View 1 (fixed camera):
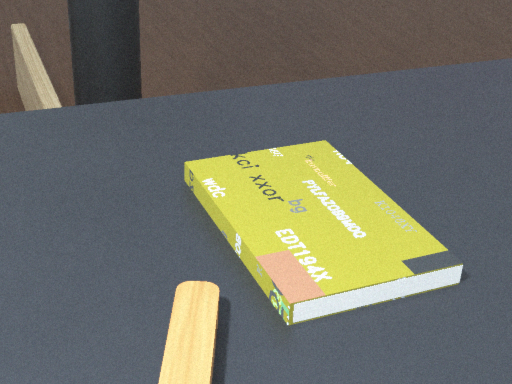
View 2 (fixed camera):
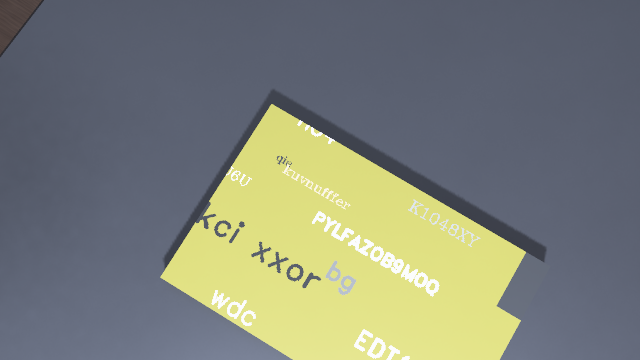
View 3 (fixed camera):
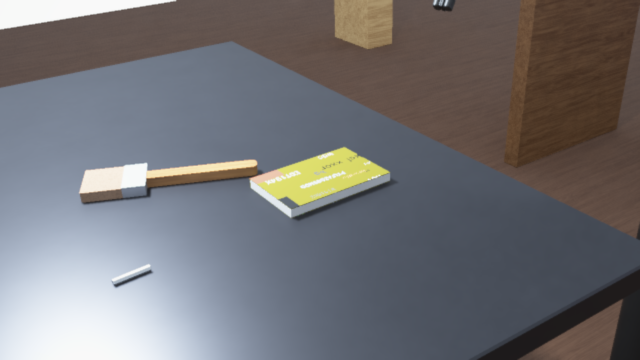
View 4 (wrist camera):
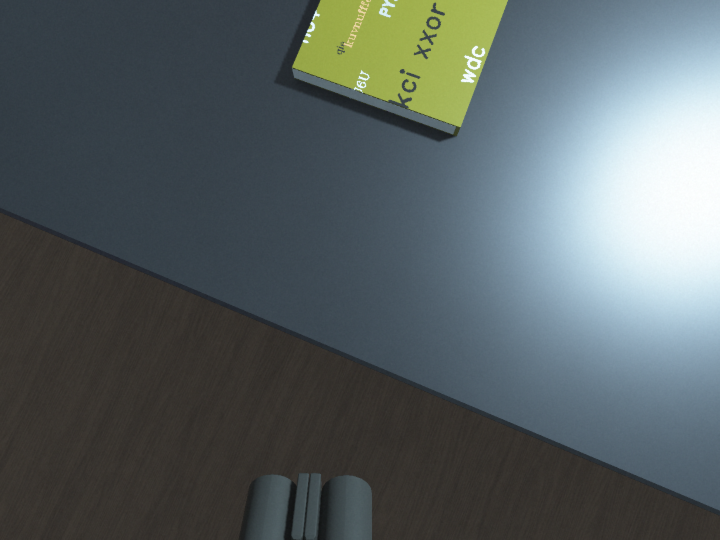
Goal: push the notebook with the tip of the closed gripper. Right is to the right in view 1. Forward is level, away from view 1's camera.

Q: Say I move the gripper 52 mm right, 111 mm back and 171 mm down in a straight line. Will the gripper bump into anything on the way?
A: Yes
